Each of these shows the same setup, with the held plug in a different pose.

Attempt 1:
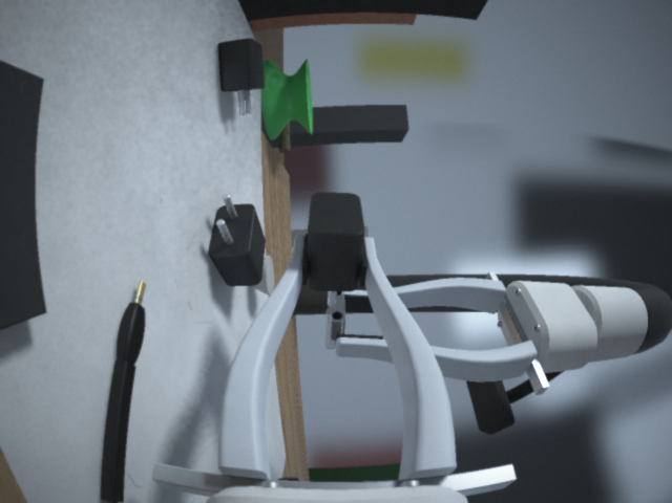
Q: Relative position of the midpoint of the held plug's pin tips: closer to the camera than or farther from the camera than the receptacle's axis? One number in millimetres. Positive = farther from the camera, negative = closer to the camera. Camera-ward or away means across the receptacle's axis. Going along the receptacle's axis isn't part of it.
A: 4
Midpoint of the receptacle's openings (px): (337, 303)

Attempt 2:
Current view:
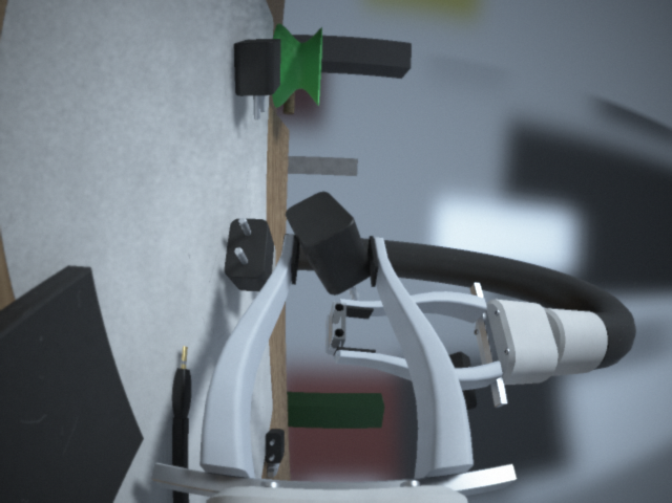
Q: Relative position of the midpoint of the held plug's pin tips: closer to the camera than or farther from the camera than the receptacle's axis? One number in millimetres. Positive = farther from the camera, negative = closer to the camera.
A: 2
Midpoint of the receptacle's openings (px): (339, 319)

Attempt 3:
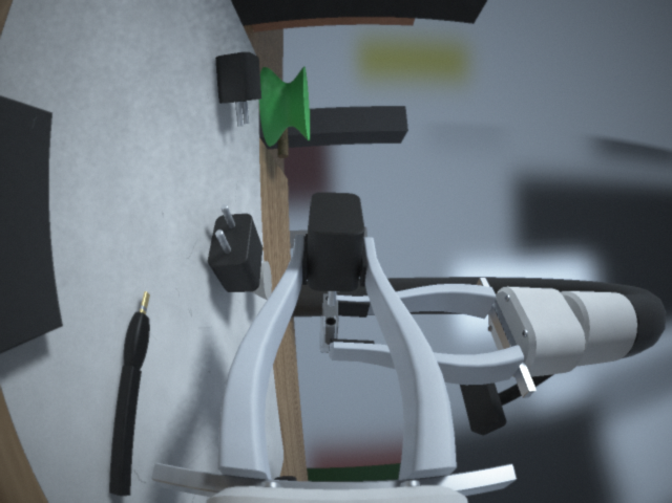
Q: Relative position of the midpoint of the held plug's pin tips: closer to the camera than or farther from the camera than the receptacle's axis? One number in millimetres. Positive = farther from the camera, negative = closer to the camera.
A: 0
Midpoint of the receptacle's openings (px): (330, 309)

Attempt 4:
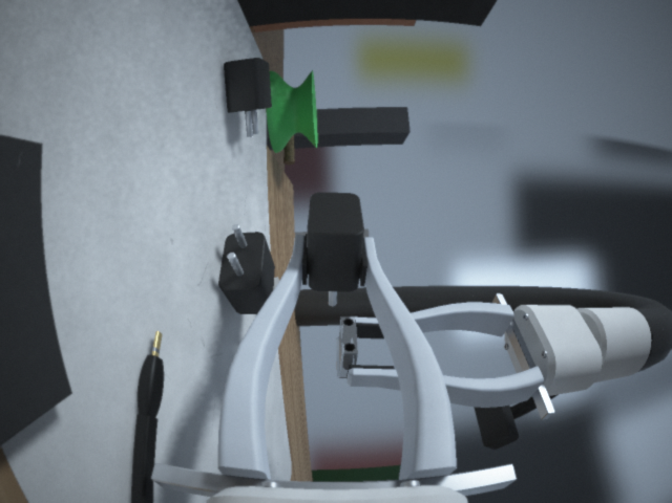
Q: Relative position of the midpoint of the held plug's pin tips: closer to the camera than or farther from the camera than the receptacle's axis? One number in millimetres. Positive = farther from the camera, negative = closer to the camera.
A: 15
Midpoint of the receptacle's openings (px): (349, 334)

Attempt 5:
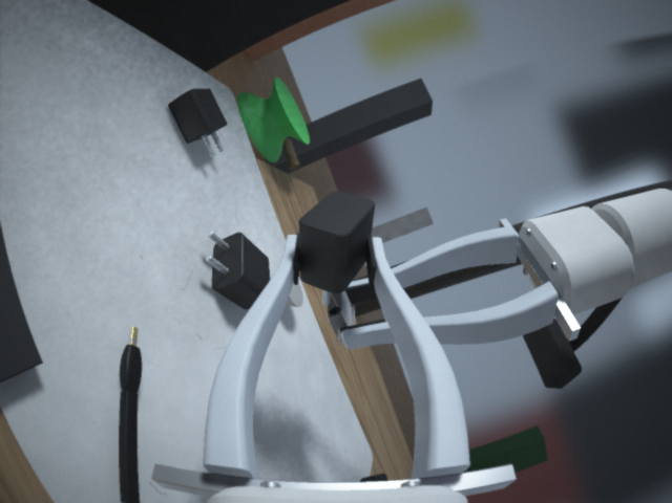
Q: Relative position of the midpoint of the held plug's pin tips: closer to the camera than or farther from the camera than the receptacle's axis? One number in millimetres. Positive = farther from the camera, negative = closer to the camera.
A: -1
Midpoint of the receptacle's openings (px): (334, 298)

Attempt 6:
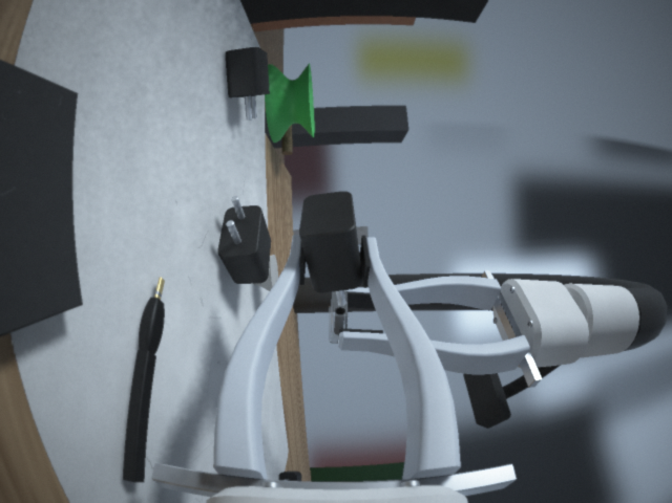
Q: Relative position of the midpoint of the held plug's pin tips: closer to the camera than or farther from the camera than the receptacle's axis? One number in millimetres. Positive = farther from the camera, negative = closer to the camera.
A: -6
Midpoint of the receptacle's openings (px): (339, 299)

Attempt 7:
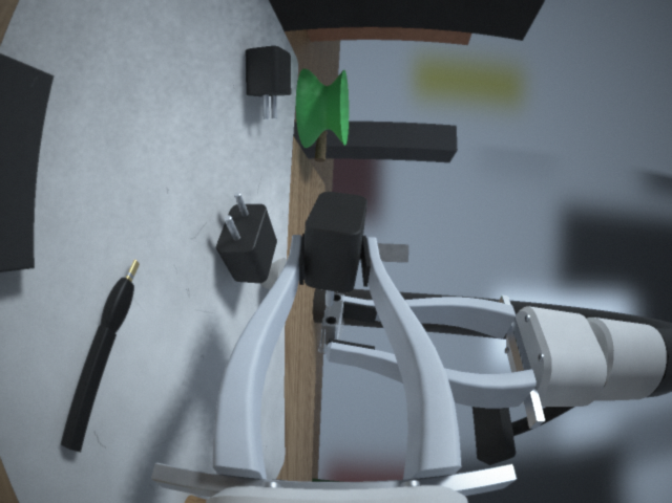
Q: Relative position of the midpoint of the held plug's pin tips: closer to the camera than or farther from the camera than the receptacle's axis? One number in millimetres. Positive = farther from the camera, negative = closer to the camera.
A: 5
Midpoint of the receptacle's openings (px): (333, 308)

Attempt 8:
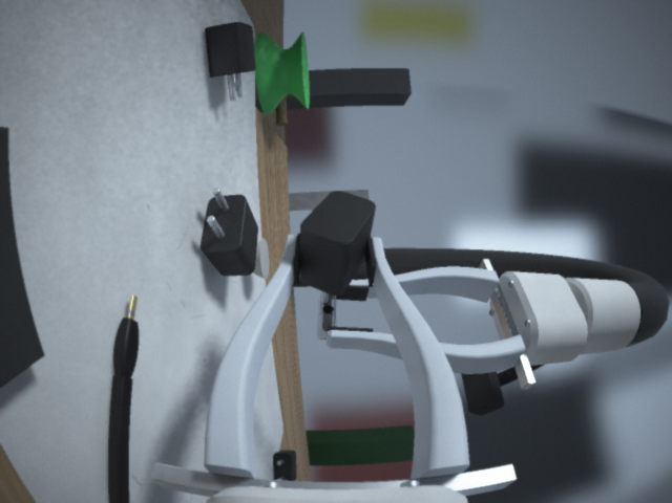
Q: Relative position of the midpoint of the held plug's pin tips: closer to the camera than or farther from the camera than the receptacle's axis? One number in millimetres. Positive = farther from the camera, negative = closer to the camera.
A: 3
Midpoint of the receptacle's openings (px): (328, 295)
